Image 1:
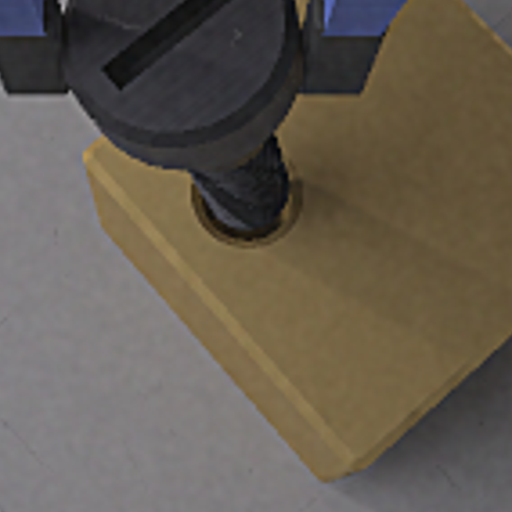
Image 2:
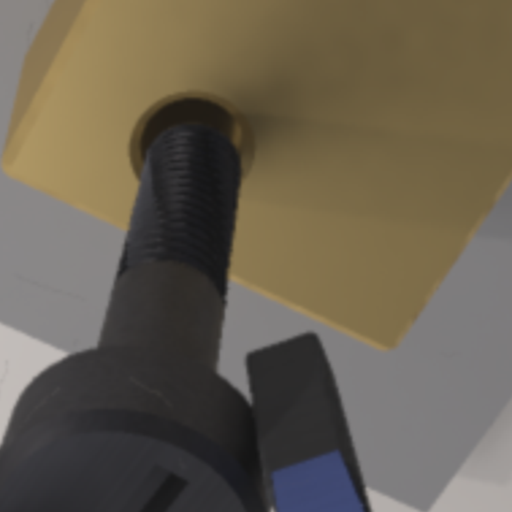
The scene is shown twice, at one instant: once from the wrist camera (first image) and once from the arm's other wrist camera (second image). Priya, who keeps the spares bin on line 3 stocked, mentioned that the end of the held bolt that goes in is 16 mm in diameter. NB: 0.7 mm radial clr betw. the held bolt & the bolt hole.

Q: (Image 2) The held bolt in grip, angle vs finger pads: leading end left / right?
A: right
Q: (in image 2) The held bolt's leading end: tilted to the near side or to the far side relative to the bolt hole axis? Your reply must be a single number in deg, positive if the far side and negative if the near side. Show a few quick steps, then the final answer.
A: If it were straight, the held bolt would be seen about 25° from end-on
It's seen about 29° from end-on
Its back end leans 29 - 25 = 4° to the far side, so its leading end points to the near side
Answer: -4
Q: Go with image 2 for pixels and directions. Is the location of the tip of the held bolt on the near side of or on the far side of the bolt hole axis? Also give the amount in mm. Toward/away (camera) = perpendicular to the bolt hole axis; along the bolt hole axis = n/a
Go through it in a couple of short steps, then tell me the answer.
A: Image 2: leading end at [194, 163], bolt hole at [192, 150]
Image 1: leading end at [248, 189], bolt hole at [247, 193]
Let g be the gap along the axis, d the offset away from image 2's camera, and s the offset to the right in image 2
s ≈ 0.1 mm
In image 2 it looks 2.2 mm out along the axis: 0.41 g + 0.91 d = 2.2
In image 1 it looks 0.8 mm out along the axis: 0.27 g - 0.96 d - 0.06 s = 0.8
Solving: g = 4.5 mm, d = 0.4 mm
Answer: 0.4 mm to the far side
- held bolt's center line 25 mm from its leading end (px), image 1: [231, 152]
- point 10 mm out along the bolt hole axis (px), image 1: [250, 179]
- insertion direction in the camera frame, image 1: [0.00, 0.30, 0.96]
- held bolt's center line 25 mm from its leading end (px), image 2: [178, 245]
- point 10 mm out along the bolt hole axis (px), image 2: [195, 175]
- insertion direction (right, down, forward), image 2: [0.00, -0.33, 0.95]
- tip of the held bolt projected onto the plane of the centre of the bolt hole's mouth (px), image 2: [193, 152]
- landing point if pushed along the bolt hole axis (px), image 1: [247, 195]
